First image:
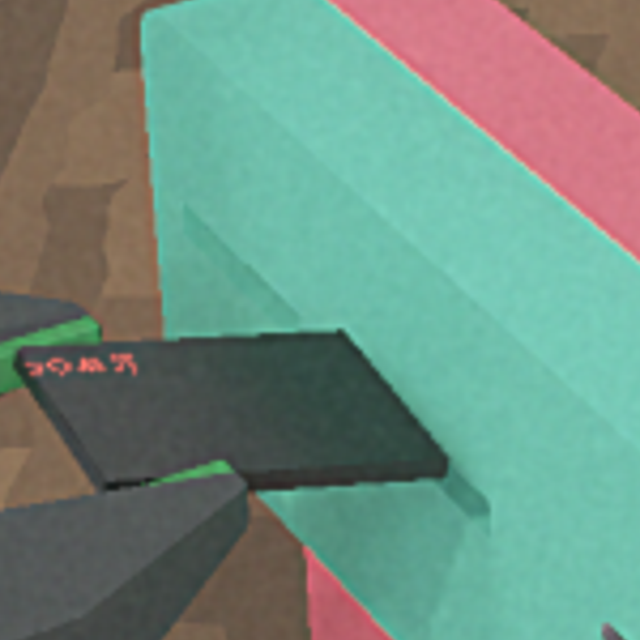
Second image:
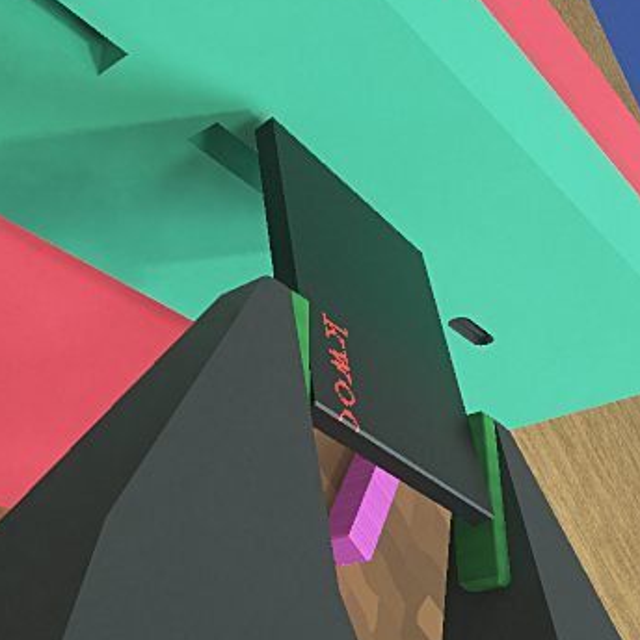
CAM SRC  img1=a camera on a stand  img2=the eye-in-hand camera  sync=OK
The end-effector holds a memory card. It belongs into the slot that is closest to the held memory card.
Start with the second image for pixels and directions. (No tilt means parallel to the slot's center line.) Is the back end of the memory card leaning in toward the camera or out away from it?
toward
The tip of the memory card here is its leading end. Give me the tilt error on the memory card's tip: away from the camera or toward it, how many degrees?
Away from the camera, 12°
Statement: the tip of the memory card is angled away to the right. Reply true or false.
false
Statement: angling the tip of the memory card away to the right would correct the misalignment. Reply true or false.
true
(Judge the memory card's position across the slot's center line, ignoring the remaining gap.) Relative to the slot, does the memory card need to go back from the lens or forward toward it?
Back from the lens, 3.5 mm.
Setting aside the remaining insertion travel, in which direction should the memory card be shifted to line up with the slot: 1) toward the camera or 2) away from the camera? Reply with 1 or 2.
2
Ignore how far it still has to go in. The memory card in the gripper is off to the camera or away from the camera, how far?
To the camera, 3.5 mm.
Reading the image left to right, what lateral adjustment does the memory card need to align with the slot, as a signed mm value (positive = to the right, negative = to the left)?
-5.4 mm
